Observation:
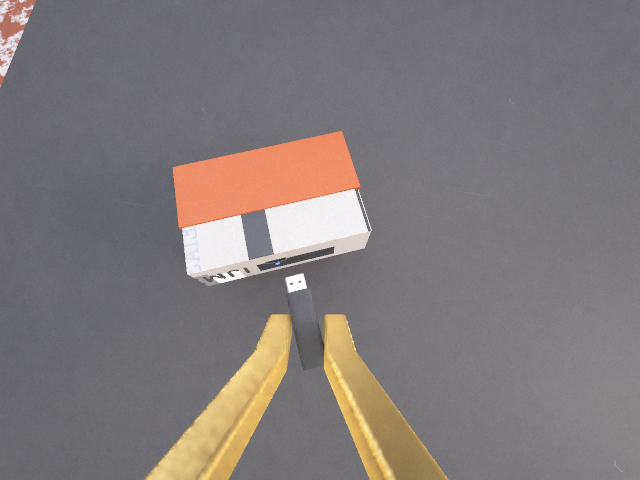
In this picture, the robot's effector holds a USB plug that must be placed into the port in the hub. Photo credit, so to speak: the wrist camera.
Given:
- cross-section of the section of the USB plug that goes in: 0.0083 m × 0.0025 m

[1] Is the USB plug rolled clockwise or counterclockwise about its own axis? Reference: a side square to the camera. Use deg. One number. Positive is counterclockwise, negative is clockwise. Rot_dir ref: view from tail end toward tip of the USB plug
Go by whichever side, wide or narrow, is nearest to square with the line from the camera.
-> 1

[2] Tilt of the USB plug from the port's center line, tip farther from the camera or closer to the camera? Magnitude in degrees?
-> 1° closer

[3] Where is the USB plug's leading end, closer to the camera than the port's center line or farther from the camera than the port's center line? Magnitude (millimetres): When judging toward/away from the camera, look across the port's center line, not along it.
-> 2 mm closer

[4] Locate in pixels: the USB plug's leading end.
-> x=294, y=275

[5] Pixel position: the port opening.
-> x=276, y=260

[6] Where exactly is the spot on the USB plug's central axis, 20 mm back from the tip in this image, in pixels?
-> x=305, y=322

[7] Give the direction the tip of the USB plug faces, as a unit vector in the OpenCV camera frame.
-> [-0.25, -0.91, 0.32]

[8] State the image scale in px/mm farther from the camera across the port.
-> 0.7

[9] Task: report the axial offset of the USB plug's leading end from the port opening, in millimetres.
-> 9

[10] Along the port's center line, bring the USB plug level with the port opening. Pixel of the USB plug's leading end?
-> x=289, y=256
